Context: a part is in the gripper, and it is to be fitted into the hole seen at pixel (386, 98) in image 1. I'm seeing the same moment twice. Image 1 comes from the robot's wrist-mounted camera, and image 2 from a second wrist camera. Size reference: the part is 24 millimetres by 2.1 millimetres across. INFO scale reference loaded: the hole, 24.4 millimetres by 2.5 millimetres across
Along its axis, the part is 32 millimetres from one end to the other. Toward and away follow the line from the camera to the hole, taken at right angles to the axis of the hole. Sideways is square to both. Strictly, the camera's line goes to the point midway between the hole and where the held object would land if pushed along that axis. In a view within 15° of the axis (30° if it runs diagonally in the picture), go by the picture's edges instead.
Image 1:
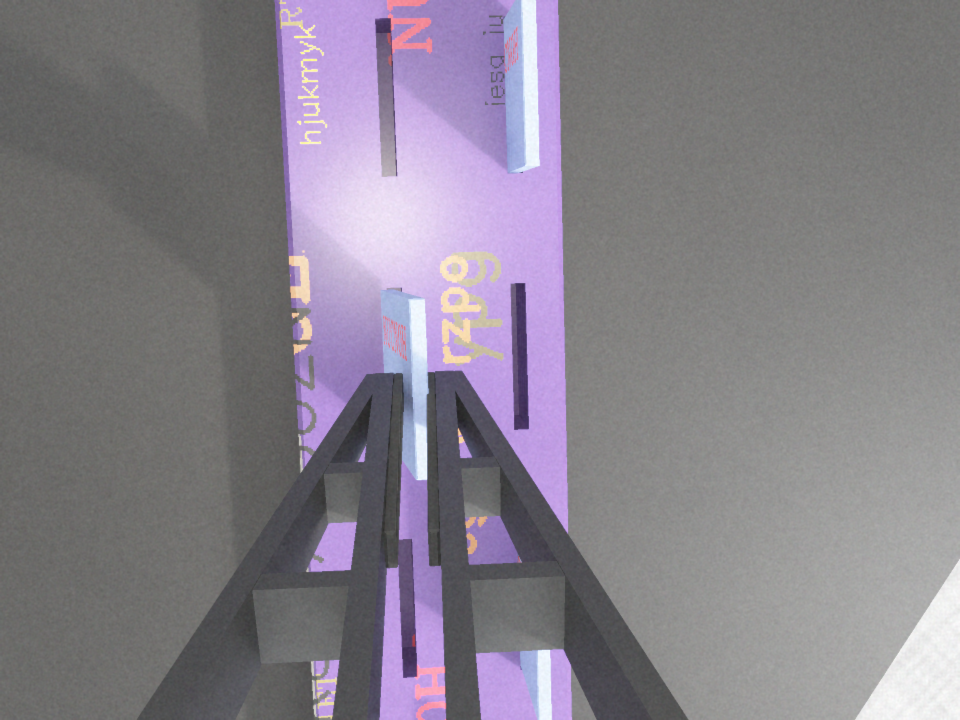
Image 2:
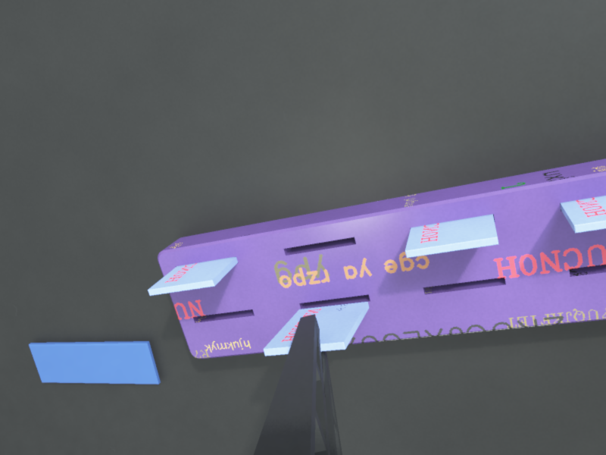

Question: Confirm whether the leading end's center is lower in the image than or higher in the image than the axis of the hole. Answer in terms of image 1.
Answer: lower

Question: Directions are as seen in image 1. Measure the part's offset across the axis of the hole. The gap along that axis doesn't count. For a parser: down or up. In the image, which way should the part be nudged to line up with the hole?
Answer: up

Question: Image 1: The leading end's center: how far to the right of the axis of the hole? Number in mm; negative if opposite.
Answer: +0.1

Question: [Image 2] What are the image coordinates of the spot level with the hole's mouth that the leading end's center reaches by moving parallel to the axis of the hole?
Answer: [334, 305]

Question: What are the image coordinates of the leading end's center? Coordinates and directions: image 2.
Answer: [333, 308]

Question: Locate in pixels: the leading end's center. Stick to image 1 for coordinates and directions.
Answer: [390, 364]

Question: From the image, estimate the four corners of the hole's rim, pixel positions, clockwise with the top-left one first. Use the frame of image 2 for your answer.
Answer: [192, 316], [252, 309], [254, 315], [194, 323]

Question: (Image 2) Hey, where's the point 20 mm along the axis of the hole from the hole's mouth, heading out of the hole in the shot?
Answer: [198, 345]

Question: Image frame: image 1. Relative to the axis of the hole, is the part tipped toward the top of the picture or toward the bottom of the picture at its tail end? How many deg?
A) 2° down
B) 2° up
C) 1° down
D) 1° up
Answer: B

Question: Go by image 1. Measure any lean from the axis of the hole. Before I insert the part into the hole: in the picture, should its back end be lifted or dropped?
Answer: Dropped

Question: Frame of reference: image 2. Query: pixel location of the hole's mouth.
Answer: [223, 316]

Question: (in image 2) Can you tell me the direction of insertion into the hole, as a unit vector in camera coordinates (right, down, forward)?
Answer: [0.26, -0.32, 0.91]

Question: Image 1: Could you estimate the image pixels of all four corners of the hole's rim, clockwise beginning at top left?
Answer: [374, 18], [391, 18], [397, 176], [381, 176]

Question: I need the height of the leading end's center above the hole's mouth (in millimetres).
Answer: 2.1 mm

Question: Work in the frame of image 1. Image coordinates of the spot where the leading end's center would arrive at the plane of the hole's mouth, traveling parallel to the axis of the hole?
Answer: [390, 362]

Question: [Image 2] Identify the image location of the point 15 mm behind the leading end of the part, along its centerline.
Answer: [320, 325]

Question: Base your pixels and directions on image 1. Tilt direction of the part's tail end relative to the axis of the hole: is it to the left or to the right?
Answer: right

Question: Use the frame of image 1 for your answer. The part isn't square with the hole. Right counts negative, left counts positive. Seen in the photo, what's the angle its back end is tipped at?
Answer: -7°

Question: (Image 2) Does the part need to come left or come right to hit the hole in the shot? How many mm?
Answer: Left, 30.1 mm
